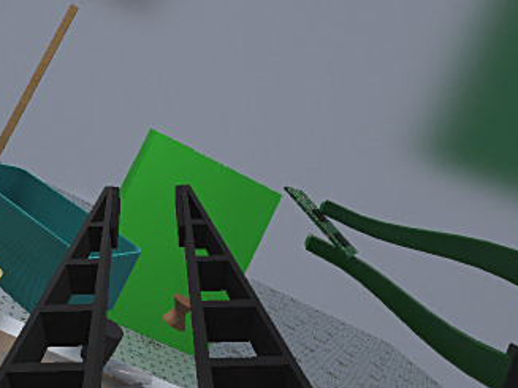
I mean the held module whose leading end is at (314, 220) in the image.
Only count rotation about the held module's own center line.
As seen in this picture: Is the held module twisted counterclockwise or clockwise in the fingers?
clockwise

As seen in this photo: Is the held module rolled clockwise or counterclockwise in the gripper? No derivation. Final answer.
clockwise

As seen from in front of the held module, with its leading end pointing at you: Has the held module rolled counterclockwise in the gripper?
no

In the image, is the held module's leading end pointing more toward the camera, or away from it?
toward

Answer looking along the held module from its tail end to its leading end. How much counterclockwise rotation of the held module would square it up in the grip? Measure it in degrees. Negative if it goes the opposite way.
-24
